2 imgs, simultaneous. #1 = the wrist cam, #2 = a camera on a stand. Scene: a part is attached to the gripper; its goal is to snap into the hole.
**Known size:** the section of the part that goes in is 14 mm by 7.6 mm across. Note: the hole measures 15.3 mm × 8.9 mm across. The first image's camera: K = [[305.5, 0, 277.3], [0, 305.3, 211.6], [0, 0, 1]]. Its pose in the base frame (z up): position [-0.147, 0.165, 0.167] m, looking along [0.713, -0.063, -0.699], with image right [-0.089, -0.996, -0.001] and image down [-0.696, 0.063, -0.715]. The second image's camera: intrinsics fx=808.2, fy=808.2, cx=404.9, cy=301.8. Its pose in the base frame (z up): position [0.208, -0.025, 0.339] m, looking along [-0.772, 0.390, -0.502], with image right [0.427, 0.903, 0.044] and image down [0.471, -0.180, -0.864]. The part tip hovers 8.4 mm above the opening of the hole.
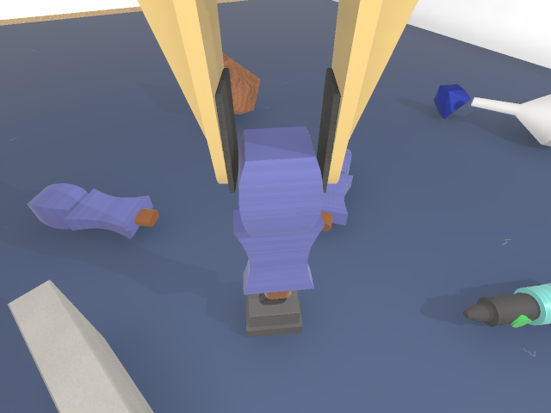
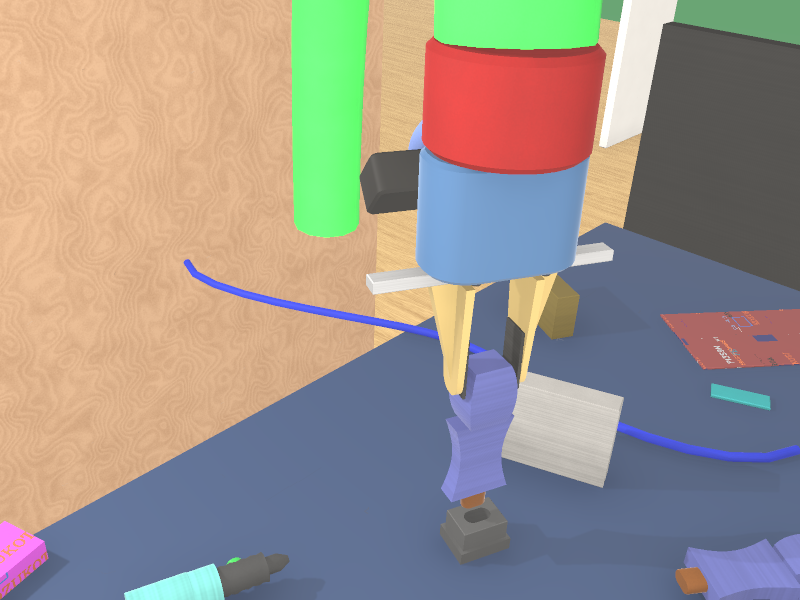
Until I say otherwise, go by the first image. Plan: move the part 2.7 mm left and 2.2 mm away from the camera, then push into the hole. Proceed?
Yes. It's already straight, so go ahead.
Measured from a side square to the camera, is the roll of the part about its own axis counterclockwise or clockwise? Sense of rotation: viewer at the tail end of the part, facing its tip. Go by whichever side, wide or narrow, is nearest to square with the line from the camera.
counterclockwise
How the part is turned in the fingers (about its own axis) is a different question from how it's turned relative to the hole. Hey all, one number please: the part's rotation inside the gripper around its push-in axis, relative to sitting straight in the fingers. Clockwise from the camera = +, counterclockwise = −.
-6°
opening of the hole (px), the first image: (272, 297)
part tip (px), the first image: (277, 292)
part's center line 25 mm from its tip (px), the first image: (277, 264)
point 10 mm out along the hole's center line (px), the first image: (272, 287)
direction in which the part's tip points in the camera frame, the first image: [0.00, 0.69, 0.72]
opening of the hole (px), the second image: (477, 515)
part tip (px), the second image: (472, 502)
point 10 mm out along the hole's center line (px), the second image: (478, 501)
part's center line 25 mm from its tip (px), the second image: (475, 466)
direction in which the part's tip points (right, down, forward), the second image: [-0.03, 0.88, 0.48]
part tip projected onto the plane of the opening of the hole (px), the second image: (471, 513)
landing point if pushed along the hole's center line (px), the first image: (277, 300)
